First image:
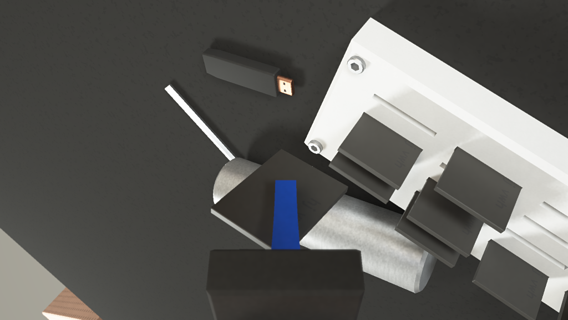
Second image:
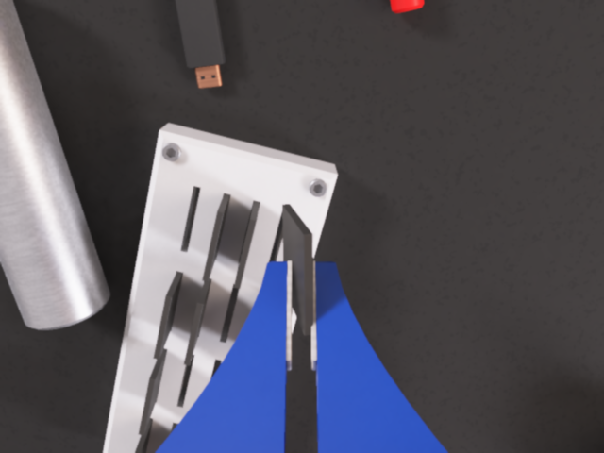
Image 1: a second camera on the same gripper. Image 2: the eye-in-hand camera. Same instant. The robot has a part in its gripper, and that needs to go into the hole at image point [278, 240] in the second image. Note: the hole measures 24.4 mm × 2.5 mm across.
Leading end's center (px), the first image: [313, 169]
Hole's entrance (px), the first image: [403, 115]
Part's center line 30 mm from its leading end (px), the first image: [250, 228]
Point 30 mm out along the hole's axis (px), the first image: [364, 175]
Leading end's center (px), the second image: [286, 246]
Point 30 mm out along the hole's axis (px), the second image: [275, 276]
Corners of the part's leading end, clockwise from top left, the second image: [282, 204], [289, 203], [291, 286], [283, 287]
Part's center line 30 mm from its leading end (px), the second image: [307, 283]
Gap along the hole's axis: 39 mm
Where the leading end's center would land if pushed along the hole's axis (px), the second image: [287, 204]
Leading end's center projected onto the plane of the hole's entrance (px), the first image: [369, 93]
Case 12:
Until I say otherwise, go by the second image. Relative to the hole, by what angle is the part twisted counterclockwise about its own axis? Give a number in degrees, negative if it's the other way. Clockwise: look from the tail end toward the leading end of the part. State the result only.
15
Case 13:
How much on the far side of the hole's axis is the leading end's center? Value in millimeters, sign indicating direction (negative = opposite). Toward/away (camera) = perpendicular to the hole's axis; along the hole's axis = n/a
-13
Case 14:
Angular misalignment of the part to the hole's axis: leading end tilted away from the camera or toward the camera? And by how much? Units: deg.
Away, 6°
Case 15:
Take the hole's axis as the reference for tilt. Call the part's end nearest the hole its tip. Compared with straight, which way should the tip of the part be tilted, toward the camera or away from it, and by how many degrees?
Toward the camera, 6°
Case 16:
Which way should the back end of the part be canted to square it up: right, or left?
It should be canted left.
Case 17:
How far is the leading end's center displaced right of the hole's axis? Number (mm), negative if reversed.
3
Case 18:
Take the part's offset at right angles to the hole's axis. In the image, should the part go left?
Yes
